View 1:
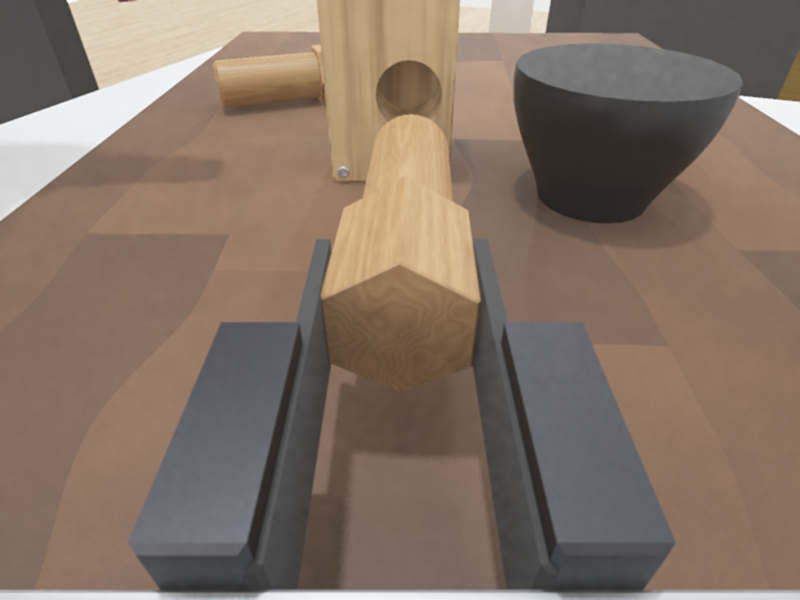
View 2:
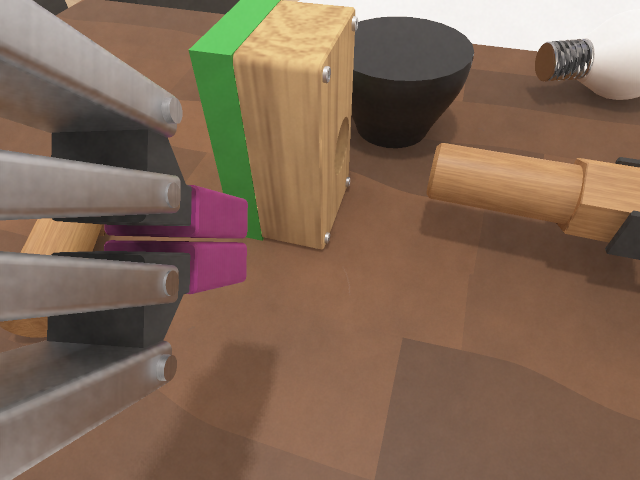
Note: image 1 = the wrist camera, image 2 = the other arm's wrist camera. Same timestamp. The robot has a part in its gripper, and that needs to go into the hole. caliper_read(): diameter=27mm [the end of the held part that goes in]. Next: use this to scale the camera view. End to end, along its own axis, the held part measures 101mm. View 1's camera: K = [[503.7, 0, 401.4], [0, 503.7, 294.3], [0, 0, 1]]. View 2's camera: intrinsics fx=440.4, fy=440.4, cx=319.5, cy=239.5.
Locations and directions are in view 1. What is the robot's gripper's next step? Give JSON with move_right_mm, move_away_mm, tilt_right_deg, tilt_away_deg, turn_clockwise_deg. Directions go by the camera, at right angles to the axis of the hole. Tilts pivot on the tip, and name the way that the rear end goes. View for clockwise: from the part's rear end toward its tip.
{"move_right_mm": -0.1, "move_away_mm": -5.8, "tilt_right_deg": 2, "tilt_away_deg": 1, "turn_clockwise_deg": 0}

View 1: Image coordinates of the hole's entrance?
(408, 95)

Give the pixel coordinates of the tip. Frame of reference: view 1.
(410, 150)

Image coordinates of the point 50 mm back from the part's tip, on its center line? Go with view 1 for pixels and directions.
(406, 216)

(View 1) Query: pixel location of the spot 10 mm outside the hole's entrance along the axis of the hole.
(409, 103)

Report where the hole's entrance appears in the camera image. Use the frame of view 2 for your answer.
(341, 146)

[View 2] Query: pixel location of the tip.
(431, 170)

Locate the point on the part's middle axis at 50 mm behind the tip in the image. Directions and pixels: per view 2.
(541, 189)

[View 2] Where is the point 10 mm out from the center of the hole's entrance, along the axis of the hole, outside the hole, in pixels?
(361, 149)

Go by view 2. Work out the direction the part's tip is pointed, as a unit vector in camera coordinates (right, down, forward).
[-0.95, -0.22, 0.23]

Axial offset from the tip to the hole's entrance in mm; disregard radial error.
44.8 mm

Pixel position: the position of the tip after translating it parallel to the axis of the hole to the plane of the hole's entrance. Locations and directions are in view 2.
(341, 155)

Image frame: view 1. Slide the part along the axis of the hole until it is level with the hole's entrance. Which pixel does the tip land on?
(409, 109)

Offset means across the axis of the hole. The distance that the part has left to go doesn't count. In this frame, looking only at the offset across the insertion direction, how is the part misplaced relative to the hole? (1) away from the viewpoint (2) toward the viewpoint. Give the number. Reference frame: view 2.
1

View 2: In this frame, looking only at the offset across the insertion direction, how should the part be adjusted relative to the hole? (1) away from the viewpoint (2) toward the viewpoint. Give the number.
2

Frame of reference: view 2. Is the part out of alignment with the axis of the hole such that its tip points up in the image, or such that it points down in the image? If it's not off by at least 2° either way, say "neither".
neither

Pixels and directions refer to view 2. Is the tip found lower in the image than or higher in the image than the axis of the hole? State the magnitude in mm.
lower, 4.4 mm

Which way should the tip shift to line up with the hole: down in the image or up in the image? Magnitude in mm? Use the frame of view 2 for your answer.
up, 4.4 mm
